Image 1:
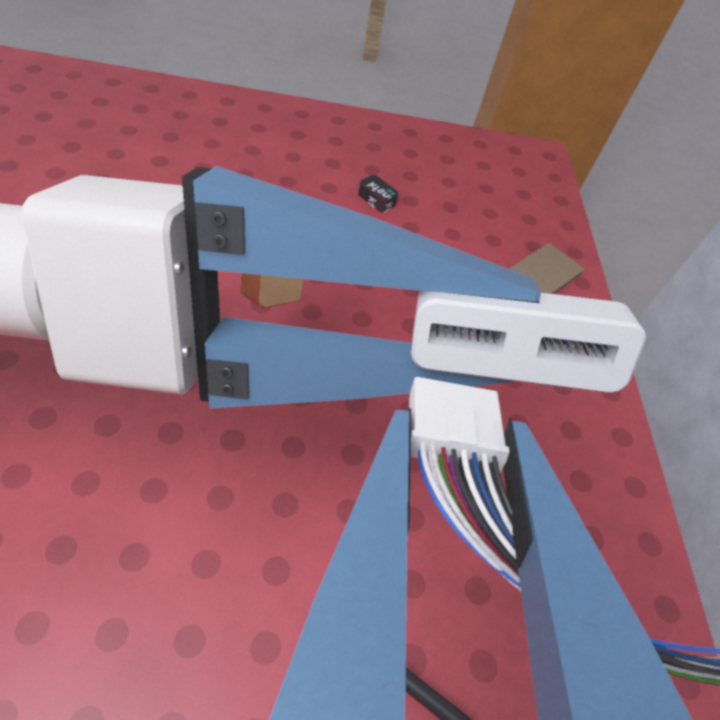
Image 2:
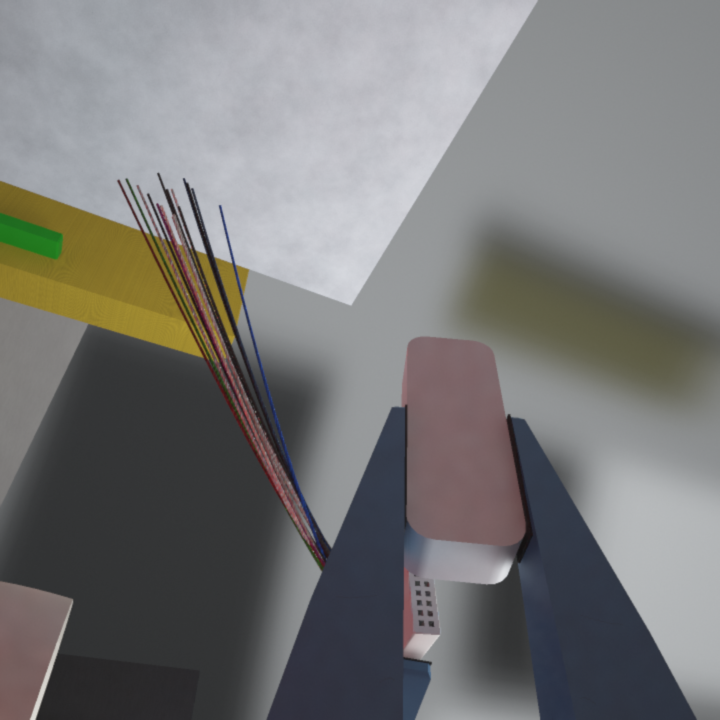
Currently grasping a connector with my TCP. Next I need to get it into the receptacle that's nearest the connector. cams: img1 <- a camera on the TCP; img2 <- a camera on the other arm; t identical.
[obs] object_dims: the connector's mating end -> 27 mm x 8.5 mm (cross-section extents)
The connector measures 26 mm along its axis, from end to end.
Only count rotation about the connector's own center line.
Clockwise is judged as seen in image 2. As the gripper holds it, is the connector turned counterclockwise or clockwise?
Counterclockwise
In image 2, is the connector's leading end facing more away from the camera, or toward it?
Toward
